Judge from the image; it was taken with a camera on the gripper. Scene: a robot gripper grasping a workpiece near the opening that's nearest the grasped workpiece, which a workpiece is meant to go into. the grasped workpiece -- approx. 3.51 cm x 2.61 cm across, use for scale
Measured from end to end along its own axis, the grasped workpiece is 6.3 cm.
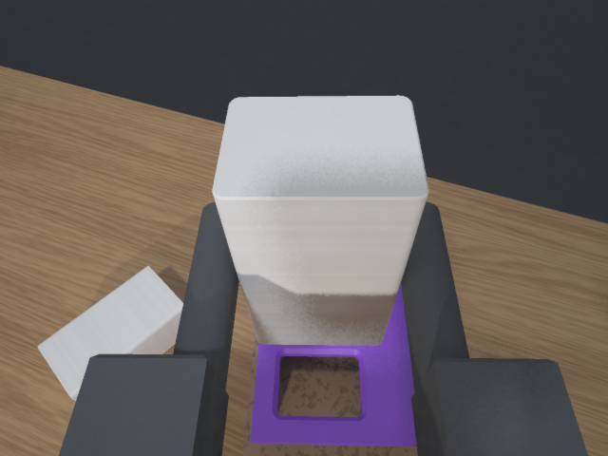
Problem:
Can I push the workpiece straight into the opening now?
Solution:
Yes. It's lined up and straight, so guide it straight in.
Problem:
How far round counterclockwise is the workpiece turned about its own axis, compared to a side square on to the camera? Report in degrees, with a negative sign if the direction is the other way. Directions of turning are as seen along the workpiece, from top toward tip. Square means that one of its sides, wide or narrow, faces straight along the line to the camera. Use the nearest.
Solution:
0
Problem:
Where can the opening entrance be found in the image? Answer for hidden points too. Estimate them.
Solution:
(319, 382)
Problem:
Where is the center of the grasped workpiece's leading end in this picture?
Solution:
(319, 302)
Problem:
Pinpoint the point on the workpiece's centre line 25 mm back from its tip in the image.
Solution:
(319, 256)
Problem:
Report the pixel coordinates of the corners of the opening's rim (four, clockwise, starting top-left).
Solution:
(280, 352), (359, 353), (362, 416), (276, 414)
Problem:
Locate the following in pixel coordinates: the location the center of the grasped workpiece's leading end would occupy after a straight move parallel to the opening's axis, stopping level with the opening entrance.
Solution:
(319, 382)
